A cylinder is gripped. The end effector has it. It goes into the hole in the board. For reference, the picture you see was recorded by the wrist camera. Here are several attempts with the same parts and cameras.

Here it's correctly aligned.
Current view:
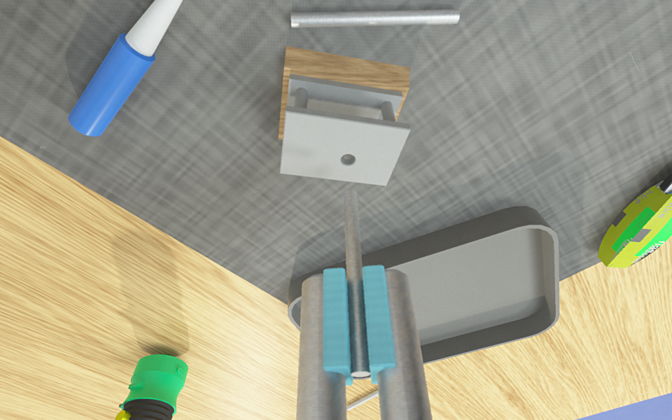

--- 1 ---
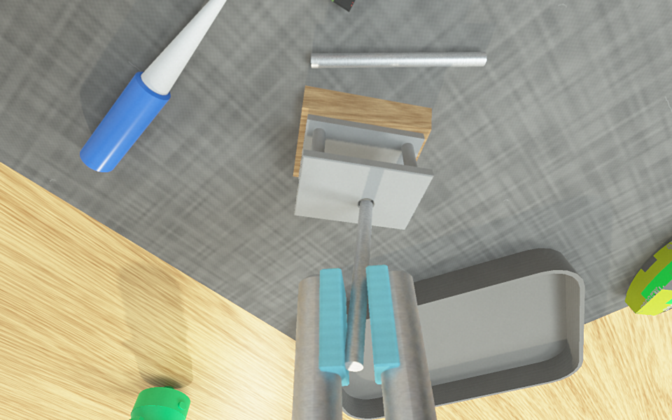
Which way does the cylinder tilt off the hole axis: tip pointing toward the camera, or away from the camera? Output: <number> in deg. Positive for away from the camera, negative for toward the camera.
8

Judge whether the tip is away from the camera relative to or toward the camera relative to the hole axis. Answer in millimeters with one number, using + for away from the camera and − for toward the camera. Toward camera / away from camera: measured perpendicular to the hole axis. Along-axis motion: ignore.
-0.1

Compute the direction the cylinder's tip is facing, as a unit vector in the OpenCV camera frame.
[0.12, -0.65, 0.75]

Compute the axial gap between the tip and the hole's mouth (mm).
0.6 mm

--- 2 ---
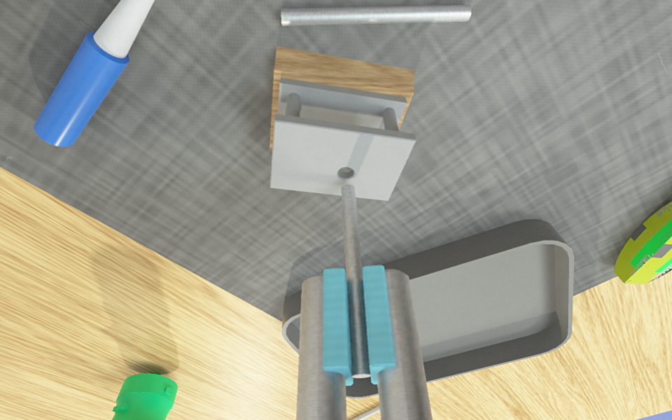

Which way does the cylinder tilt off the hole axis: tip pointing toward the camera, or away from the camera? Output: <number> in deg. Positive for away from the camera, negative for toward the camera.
-4

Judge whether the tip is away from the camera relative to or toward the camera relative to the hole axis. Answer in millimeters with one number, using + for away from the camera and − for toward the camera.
4.5

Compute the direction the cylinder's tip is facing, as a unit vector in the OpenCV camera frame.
[-0.04, -0.82, 0.57]

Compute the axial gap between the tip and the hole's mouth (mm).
3.4 mm

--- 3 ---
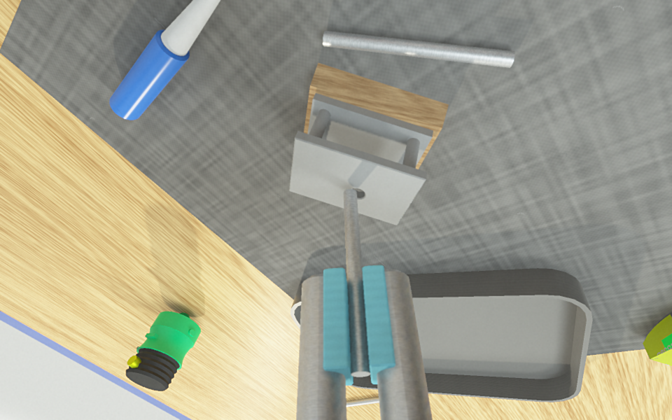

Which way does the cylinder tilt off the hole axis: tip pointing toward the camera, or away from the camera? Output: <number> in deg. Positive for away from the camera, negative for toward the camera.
6

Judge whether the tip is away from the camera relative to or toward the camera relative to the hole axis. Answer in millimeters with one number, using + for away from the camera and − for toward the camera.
-2.4

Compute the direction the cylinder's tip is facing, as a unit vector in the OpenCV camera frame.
[-0.02, -0.77, 0.63]

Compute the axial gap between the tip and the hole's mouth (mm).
2.6 mm

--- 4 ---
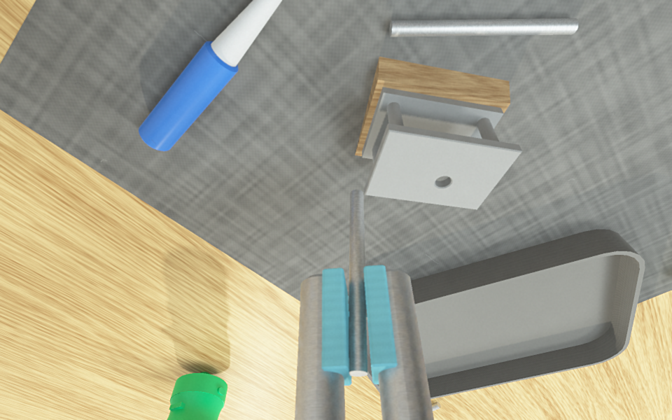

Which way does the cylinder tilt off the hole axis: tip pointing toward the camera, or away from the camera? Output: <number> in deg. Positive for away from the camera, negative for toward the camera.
1

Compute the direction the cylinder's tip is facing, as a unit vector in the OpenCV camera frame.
[0.03, -0.77, 0.64]

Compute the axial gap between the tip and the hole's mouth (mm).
2.1 mm

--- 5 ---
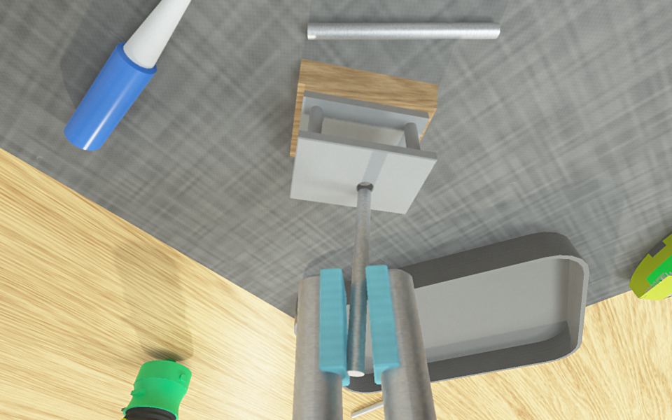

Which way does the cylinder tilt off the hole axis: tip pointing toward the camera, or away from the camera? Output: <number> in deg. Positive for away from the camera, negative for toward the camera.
2

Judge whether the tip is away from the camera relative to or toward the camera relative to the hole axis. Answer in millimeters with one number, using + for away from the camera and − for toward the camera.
2.6

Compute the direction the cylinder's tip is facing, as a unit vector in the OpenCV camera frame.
[0.09, -0.77, 0.63]

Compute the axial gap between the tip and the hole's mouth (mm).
0.3 mm

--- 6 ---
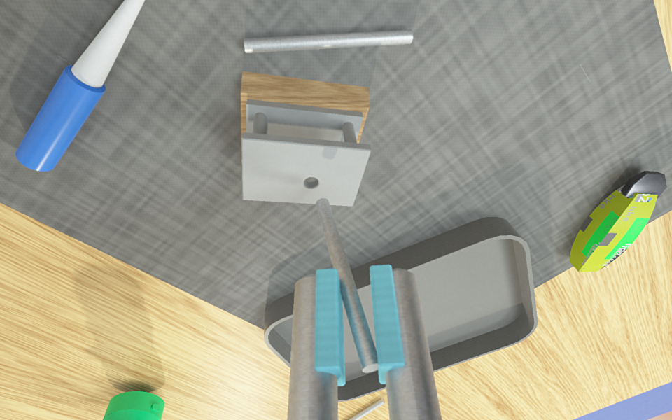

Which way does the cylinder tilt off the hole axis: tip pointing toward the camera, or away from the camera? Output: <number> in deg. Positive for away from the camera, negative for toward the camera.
4

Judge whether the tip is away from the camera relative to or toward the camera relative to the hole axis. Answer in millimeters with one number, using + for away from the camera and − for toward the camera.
0.3

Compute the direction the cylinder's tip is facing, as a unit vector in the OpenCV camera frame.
[-0.23, -0.68, 0.69]

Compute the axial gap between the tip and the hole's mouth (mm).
11.1 mm

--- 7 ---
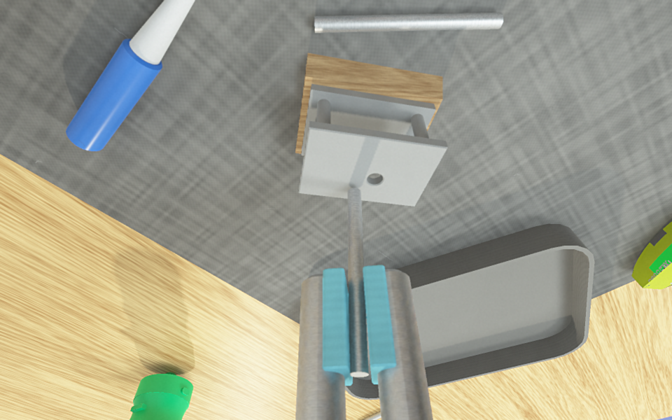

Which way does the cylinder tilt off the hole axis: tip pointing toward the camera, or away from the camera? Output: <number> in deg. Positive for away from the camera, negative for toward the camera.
0

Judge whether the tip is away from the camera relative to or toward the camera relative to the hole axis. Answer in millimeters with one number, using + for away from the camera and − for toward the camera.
3.8

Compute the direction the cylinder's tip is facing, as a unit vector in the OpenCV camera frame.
[0.01, -0.78, 0.62]

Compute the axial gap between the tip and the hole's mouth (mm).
2.0 mm
